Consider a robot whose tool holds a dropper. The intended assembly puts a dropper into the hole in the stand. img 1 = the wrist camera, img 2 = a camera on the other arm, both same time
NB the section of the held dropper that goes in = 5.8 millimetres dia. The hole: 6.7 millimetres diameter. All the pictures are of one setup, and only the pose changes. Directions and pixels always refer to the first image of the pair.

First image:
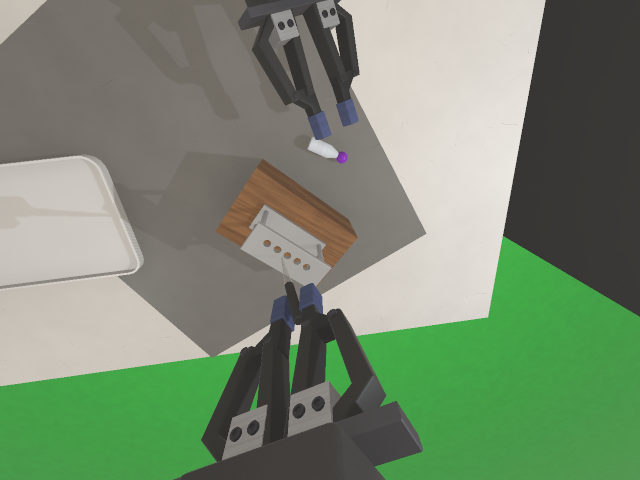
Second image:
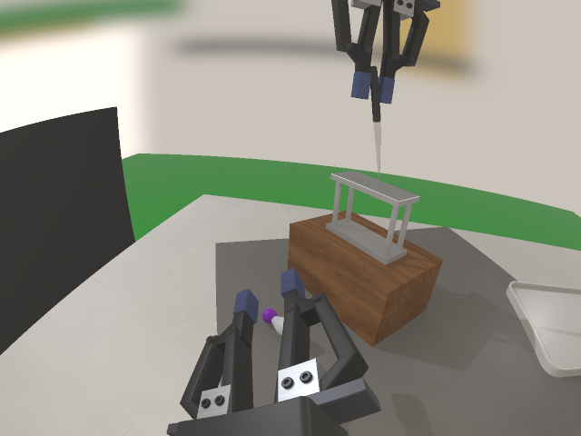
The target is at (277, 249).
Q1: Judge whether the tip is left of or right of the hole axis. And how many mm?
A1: Right, 4 mm
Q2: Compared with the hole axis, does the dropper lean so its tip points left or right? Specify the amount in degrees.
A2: Left, 8°
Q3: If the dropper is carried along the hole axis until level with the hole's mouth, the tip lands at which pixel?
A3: (281, 256)

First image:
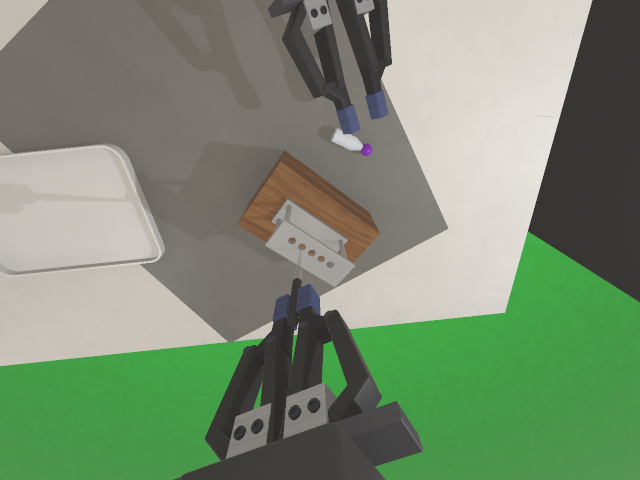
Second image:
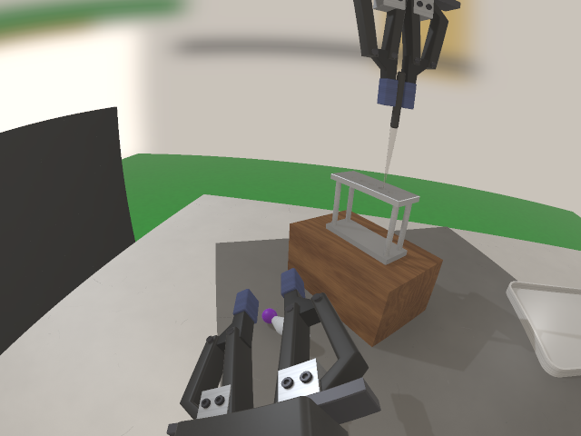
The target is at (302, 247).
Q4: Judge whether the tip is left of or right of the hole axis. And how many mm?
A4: Left, 1 mm
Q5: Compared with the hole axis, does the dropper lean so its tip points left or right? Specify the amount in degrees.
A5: Right, 2°
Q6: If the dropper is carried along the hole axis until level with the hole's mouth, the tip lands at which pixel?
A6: (301, 249)

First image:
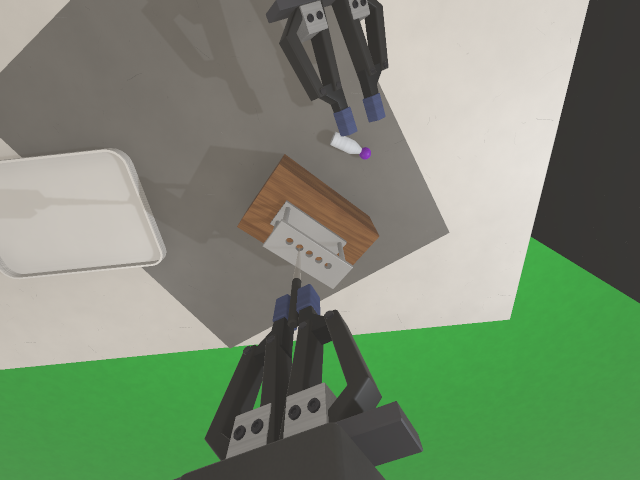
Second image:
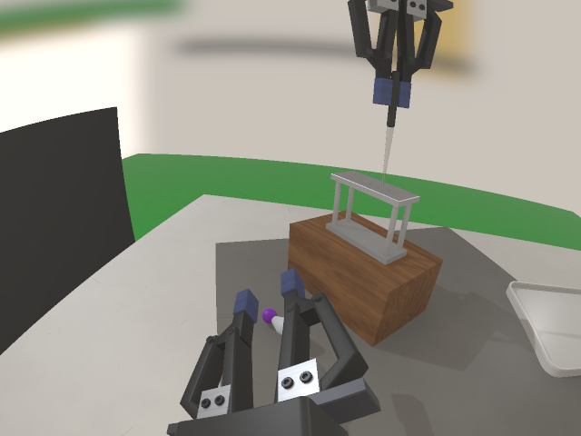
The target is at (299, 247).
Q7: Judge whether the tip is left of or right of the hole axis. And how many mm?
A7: 0 mm
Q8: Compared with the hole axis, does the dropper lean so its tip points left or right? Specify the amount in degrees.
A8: 0°
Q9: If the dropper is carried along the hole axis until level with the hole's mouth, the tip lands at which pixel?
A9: (299, 247)

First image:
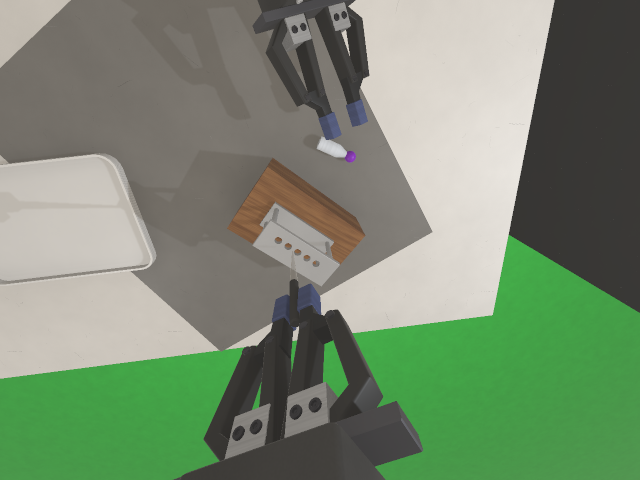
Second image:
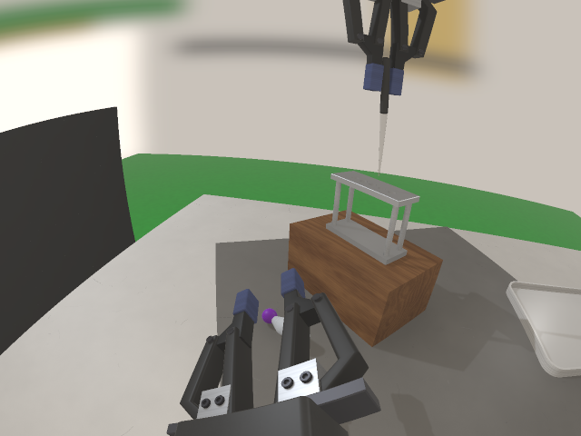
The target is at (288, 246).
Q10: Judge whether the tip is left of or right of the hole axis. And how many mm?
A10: Right, 4 mm
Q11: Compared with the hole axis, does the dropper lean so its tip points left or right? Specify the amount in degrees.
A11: Left, 2°
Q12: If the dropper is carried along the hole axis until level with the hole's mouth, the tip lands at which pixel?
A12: (292, 246)

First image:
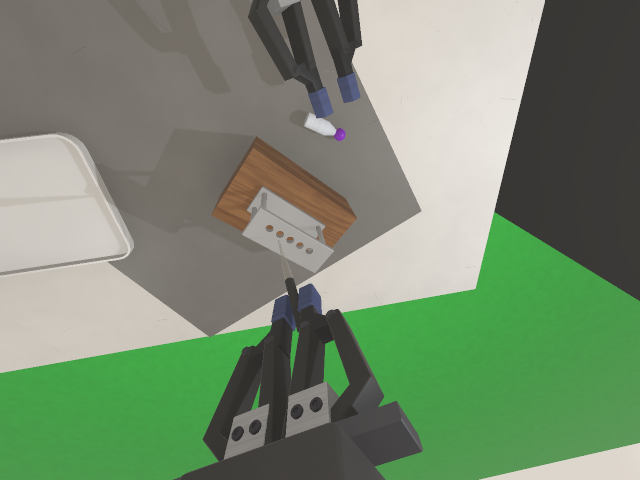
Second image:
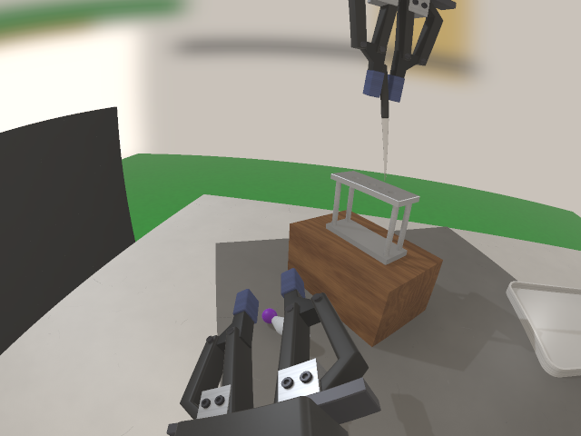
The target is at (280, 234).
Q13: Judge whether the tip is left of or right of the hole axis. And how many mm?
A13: Left, 1 mm
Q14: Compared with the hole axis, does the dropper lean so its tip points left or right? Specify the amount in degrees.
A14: Left, 7°
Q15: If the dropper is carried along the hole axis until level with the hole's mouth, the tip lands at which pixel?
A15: (278, 236)
